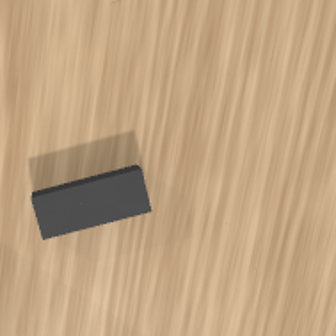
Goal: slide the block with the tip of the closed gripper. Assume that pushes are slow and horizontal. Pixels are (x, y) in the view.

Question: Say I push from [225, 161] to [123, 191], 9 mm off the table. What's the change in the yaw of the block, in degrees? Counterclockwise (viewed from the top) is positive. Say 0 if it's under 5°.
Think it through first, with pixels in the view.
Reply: In the view, it goes mostly left.
The center of mass is at [90, 201].
The push's line passes through the center of mass.
Pushing left, through the center of mass, slides it with almost no turn.
Answer: 0
